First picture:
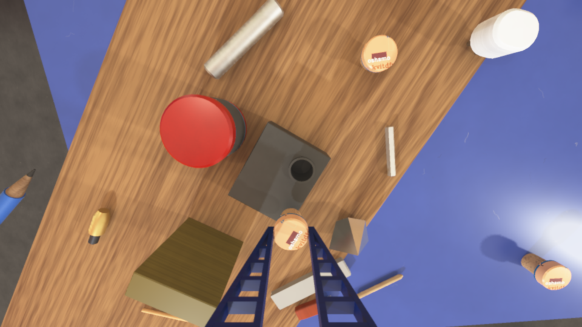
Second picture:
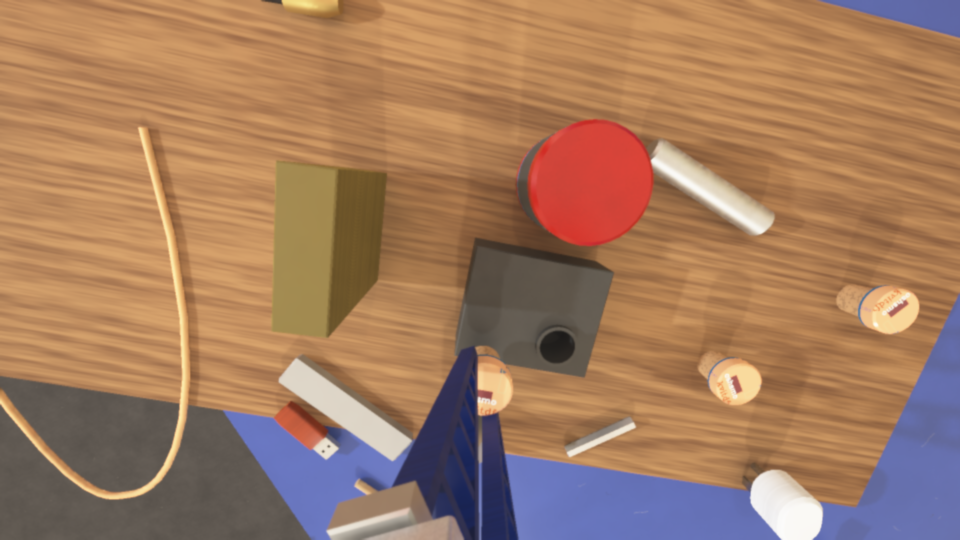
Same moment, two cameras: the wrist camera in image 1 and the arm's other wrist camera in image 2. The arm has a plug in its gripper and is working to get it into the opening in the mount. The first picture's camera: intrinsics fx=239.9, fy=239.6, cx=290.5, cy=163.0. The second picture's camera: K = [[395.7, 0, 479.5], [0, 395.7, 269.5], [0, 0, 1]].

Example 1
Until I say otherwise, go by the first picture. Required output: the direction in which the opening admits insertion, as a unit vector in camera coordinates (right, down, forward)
[0.01, -0.21, 0.98]

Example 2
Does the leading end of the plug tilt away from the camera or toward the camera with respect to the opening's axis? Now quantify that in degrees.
toward, 3°

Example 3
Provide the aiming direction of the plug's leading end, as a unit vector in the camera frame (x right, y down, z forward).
[0.00, -0.25, 0.97]

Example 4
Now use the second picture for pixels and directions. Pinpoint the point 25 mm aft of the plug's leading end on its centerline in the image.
[483, 387]

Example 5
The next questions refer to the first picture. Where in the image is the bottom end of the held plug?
[291, 217]

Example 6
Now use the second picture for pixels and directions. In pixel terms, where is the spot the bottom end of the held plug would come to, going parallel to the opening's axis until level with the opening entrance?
[482, 355]

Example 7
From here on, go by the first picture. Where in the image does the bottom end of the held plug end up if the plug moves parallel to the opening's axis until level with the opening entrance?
[291, 213]

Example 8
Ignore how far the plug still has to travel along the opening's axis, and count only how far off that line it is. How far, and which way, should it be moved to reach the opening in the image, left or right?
10 mm right

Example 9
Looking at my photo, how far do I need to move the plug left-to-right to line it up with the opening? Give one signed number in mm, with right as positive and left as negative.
+10 mm

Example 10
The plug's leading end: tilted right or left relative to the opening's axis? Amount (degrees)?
left, 1°

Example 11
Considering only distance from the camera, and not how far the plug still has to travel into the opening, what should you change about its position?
Move it closer to the camera

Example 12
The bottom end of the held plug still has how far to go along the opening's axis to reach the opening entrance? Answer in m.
0.008 m

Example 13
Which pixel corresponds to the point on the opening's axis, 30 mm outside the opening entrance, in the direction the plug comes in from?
[303, 180]

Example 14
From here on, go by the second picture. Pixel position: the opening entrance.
[557, 347]

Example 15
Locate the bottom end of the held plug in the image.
[483, 361]

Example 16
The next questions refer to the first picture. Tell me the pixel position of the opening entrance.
[301, 170]

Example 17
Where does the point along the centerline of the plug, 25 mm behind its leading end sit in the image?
[291, 233]

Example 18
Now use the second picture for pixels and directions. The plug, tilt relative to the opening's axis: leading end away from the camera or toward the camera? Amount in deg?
toward, 1°

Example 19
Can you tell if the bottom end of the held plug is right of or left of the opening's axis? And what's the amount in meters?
left, 0.040 m
